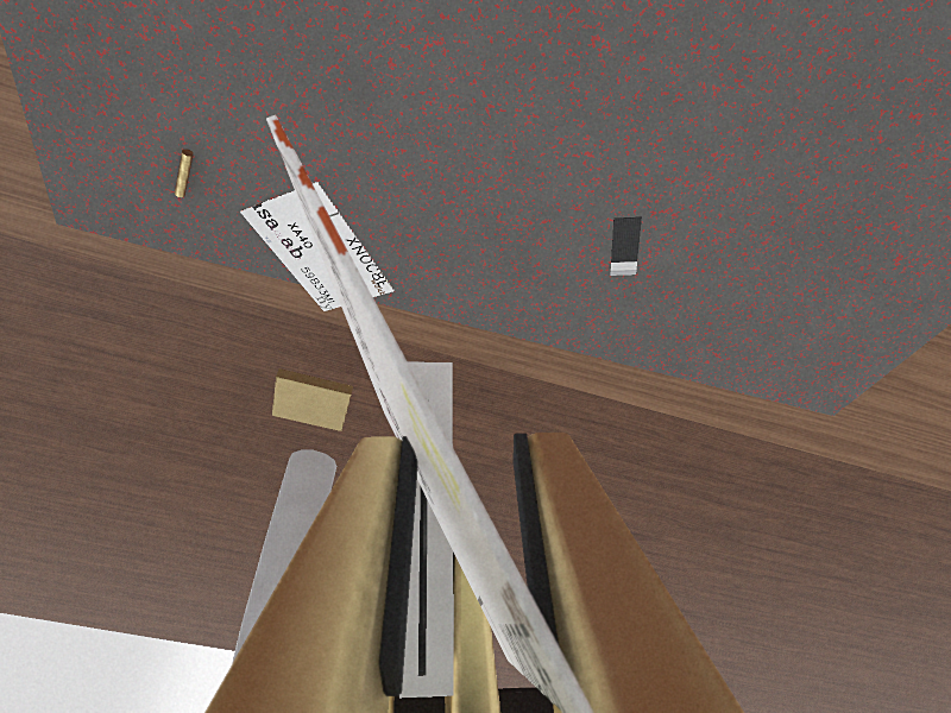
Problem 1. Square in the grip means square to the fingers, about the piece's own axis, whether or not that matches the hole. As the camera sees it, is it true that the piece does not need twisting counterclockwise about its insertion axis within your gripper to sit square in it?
Yes

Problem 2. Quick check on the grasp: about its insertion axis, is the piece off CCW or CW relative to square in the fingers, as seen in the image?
CCW

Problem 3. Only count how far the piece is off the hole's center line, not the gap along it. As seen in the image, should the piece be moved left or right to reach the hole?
Left

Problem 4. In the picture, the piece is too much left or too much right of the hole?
Too much right

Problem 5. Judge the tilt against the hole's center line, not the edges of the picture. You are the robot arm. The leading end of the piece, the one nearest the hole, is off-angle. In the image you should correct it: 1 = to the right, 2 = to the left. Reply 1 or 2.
2

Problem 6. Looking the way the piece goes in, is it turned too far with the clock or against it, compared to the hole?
Against it

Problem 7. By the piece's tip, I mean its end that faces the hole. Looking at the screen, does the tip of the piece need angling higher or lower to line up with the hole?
Higher
